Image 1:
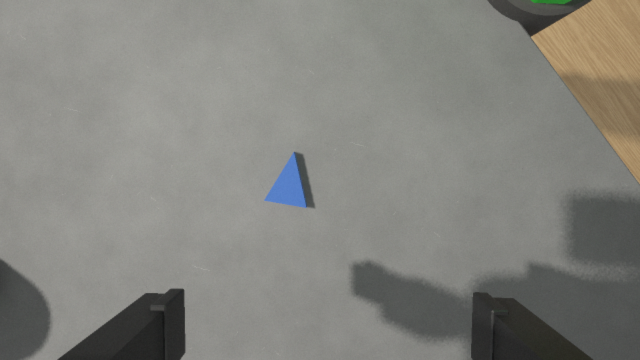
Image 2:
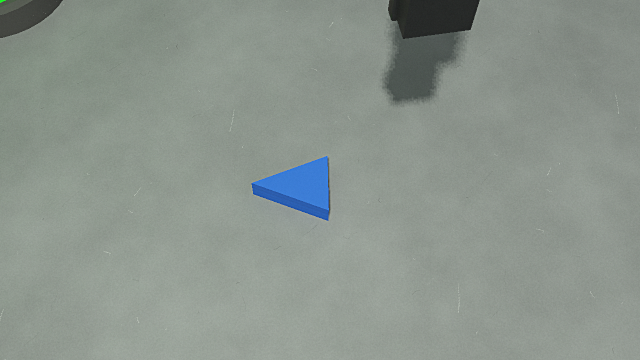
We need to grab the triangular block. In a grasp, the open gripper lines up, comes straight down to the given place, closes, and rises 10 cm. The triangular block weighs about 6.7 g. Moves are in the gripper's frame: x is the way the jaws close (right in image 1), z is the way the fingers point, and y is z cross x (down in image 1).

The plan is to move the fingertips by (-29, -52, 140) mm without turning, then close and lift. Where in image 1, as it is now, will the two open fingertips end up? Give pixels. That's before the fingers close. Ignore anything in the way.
(217, 164) and (357, 165)

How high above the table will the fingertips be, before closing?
14 mm

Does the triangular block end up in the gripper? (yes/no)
no

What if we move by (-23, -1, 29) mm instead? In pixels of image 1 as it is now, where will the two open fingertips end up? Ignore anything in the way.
(158, 289) and (392, 292)

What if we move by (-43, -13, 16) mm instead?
(92, 270) and (346, 273)

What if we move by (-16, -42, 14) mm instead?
(156, 199) and (419, 201)

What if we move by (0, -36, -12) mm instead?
(169, 228) and (489, 231)

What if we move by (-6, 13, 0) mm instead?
(170, 354) and (454, 359)

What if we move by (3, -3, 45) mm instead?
(227, 273) and (440, 276)

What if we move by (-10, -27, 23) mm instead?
(180, 232) and (426, 234)
